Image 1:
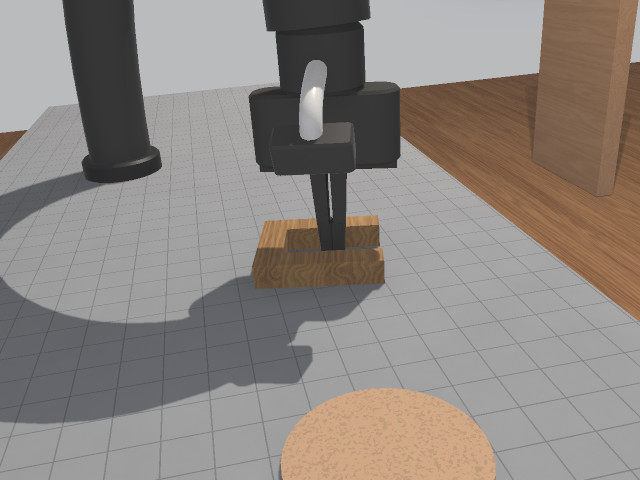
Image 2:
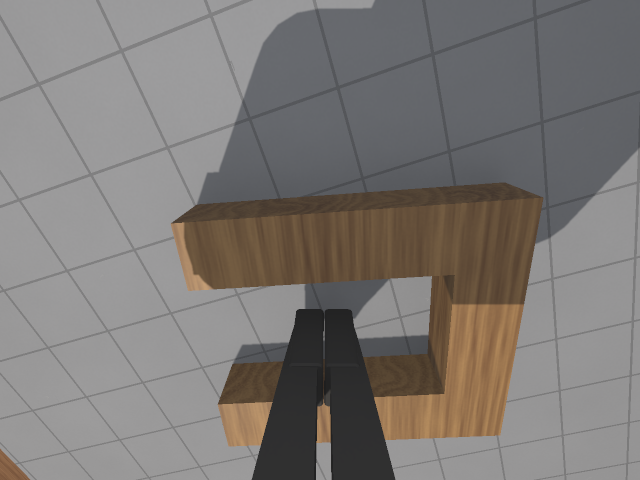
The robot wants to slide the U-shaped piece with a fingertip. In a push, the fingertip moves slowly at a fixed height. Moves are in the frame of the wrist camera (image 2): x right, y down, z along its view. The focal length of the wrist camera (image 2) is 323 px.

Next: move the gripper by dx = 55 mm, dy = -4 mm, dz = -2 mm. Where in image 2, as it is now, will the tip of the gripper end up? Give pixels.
[491, 317]

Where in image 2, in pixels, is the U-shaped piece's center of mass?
[376, 324]

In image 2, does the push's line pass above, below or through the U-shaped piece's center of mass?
Through it

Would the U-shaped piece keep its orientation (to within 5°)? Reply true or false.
true
